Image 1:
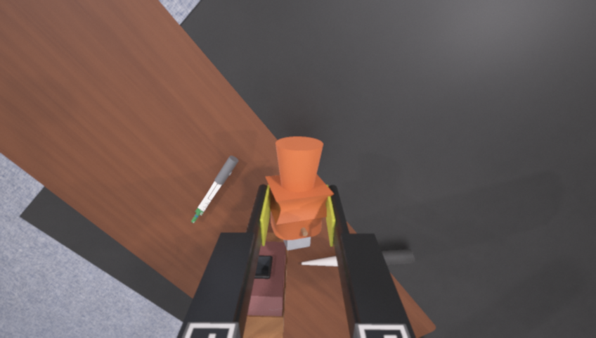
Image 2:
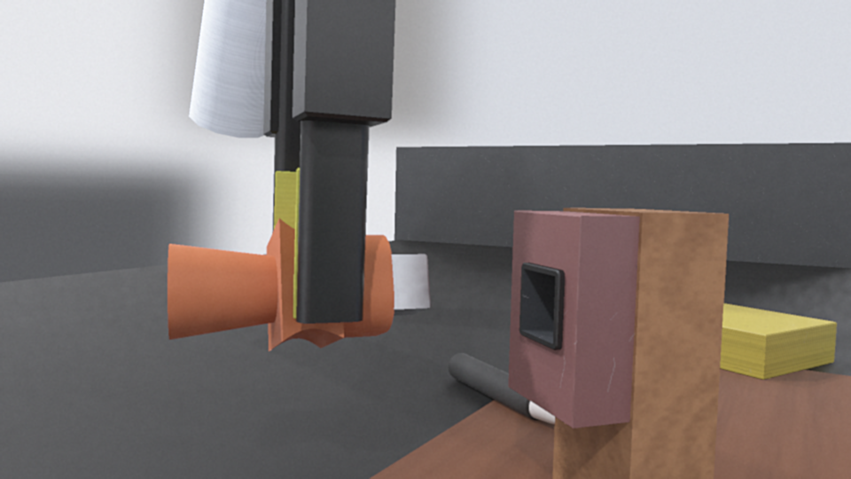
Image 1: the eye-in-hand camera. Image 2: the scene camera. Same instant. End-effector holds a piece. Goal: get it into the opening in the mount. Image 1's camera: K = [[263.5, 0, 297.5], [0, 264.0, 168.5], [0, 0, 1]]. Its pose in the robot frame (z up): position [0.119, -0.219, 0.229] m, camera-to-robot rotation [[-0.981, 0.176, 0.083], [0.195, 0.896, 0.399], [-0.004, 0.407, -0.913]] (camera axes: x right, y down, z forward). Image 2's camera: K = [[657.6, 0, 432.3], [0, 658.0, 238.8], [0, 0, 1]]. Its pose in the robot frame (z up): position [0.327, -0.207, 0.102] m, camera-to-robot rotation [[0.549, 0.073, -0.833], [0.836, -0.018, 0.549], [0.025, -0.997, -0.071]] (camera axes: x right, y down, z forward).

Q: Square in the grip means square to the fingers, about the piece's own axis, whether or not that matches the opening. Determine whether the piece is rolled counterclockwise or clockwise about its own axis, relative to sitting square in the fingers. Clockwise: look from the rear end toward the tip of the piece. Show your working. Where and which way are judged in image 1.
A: Across its tip, its midline runs from [284, 243] to [305, 239]
Square in the fingers, that would run from [284, 240] to [306, 241]
So it's rolled about 18° counterclockwise
Answer: Counterclockwise

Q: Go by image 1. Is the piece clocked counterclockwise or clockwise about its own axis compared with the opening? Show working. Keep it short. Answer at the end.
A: Across its tip, its midline runs from [284, 243] to [305, 239]
Matched to the opening, that would run from [284, 240] to [306, 241]
So it's rolled about 18° counterclockwise
Answer: Counterclockwise

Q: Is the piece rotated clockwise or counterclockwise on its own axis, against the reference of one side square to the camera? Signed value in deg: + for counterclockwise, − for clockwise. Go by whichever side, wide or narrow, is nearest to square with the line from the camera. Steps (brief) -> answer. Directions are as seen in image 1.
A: Across its tip, its midline runs from [284, 243] to [305, 239]
Square to the camera, that would run from [284, 240] to [306, 241]
So it's rolled about 19° counterclockwise
Answer: 19

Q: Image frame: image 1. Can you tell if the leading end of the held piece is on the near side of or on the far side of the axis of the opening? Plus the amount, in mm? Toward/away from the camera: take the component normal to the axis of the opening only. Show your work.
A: Image 1: tip at [295, 241], opening at [256, 265]
Image 2: tip at [421, 285], opening at [537, 304]
Let g be the gap along the axis, d the offset away from image 1's camera, and s the offset to the right in image 1
s ≈ 29.3 mm
In image 1 it looks 14.4 mm out along the axis: 0.72 g + 0.69 d - 0.06 s = 14.4
In image 2 it looks -7.7 mm across the axis (down is positive): 0.99 d - 0.11 s = -7.7
Solving: g = 26.8 mm, d = -4.5 mm
Answer: Near side, 4.5 mm
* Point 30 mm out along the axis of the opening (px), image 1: [255, 234]
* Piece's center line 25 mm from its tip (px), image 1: [296, 212]
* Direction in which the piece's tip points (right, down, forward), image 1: [-0.04, 0.91, 0.41]
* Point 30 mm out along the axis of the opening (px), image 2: [444, 308]
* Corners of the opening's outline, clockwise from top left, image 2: [523, 268], [555, 276], [552, 343], [521, 330]
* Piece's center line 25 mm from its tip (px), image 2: [346, 287]
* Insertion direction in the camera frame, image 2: [0.94, 0.00, 0.34]
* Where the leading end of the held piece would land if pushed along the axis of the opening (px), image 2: [495, 283]
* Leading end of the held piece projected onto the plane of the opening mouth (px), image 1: [294, 268]

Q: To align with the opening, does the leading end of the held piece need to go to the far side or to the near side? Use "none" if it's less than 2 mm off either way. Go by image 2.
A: Near side

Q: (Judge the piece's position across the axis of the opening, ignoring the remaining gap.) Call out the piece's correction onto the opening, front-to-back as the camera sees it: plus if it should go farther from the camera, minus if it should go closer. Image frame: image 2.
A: -28.8 mm
